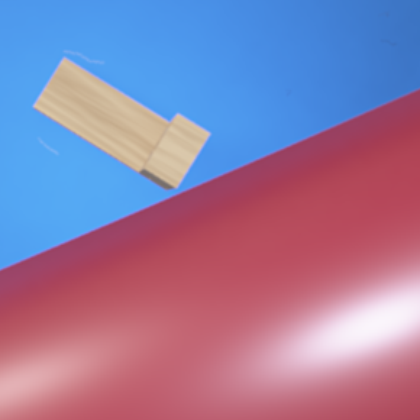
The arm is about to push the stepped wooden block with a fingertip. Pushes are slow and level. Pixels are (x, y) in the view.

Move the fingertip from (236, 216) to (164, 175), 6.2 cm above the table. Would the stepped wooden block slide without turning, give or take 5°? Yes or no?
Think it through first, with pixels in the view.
In the view, it goes mostly left.
The center of mass is at (139, 136). Projected to the push's height, it's at (143, 131).
The push's line passes below the center of mass.
Pushing left, below the center of mass, turns it clockwise.
Answer: No
